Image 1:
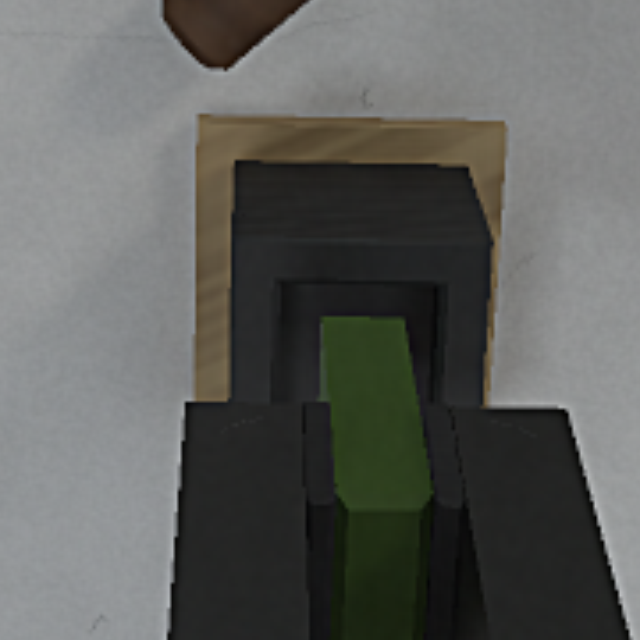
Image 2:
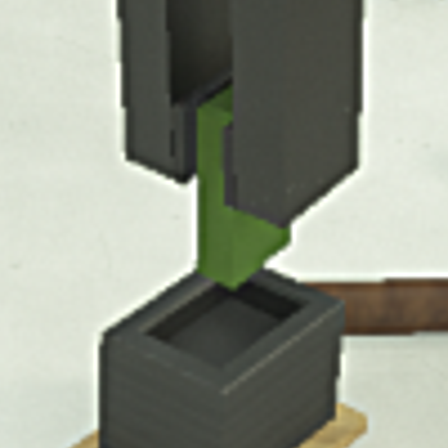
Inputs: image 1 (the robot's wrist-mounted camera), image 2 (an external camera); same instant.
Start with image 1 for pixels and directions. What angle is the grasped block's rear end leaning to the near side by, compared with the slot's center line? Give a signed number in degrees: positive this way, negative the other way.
-3

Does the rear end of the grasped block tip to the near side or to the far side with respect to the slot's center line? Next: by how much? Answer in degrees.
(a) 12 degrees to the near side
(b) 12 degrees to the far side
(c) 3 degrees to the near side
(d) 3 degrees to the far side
d

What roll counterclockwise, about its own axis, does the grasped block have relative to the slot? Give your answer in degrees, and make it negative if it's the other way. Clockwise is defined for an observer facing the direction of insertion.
0

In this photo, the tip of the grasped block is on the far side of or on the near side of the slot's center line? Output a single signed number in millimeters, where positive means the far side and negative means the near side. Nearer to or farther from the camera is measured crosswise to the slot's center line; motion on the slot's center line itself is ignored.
-5
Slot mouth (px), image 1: [356, 399]
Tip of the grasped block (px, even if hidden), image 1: [358, 387]
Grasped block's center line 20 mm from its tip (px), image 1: [371, 503]
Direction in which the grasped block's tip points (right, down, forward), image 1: [-0.02, -0.40, 0.92]
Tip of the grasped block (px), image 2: [243, 262]
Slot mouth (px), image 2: [225, 315]
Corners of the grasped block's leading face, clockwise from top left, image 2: [204, 276], [255, 237], [282, 249], [231, 288]
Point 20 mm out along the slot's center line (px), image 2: [231, 207]
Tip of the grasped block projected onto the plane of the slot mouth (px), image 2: [241, 302]
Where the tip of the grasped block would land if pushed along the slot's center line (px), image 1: [354, 354]

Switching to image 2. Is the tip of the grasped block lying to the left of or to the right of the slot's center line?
Right

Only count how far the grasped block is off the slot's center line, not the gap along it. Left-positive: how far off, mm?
-2 mm
